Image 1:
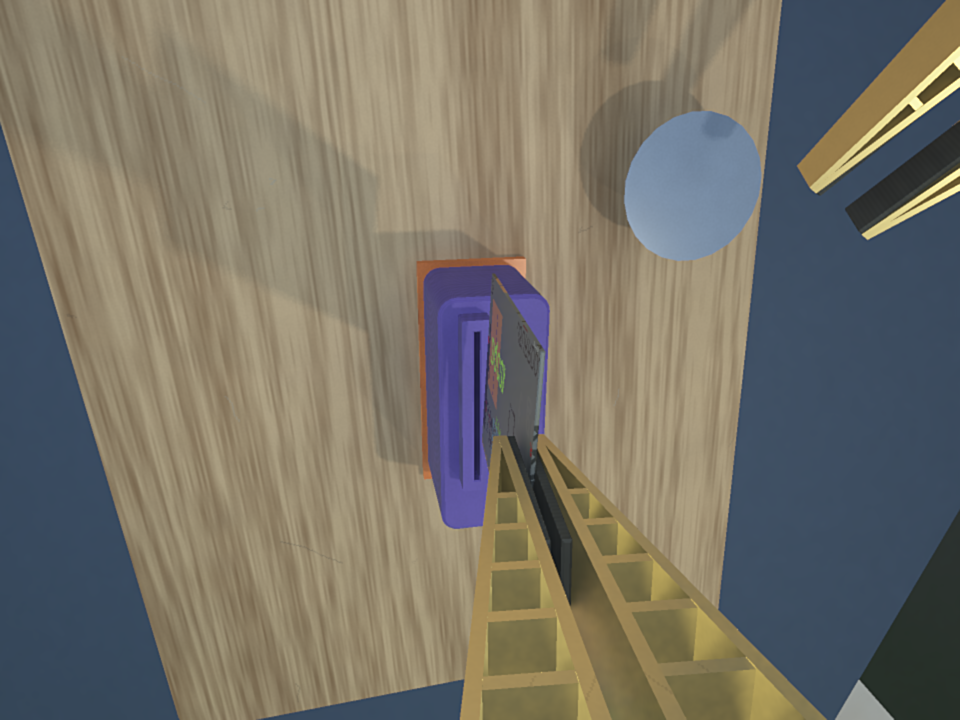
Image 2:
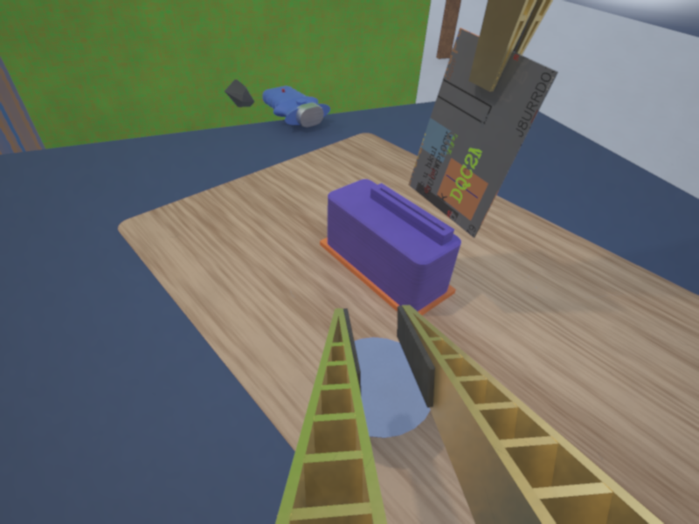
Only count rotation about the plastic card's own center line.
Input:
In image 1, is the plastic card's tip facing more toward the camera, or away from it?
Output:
Away

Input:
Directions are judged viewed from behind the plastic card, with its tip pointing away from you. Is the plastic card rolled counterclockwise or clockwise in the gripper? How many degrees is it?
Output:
4 deg clockwise

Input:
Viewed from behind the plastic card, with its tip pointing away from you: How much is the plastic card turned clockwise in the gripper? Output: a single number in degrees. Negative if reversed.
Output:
4
